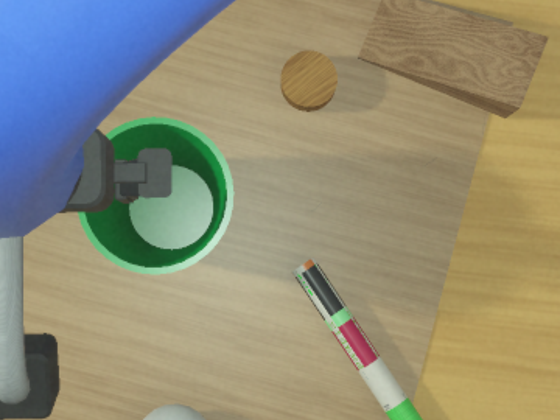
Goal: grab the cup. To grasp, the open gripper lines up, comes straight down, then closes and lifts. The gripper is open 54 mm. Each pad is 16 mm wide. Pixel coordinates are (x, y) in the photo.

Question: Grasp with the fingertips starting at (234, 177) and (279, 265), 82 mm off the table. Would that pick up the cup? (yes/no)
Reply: no
